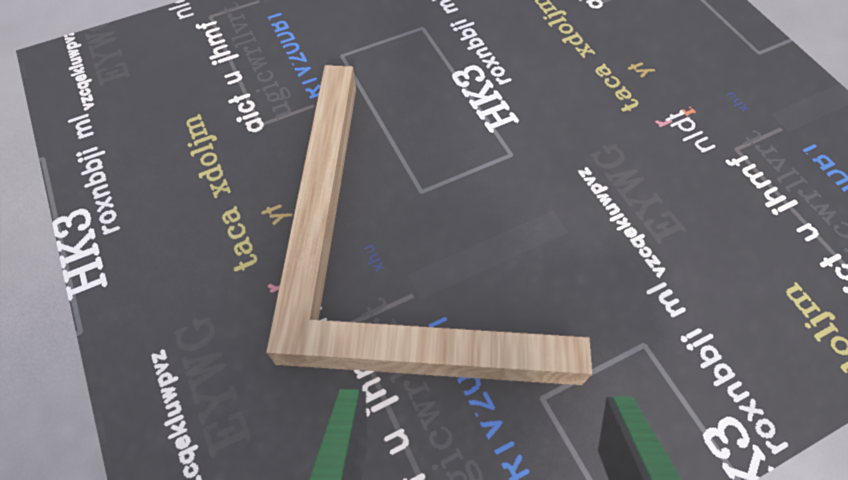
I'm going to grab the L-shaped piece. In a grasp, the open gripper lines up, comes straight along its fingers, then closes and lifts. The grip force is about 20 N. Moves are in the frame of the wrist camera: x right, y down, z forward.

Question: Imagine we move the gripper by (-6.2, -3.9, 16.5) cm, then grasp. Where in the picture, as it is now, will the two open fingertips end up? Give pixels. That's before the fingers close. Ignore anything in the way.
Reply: (285, 255) and (399, 257)

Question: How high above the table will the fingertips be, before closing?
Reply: -5.8 cm

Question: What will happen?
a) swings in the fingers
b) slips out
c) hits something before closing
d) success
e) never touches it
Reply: c
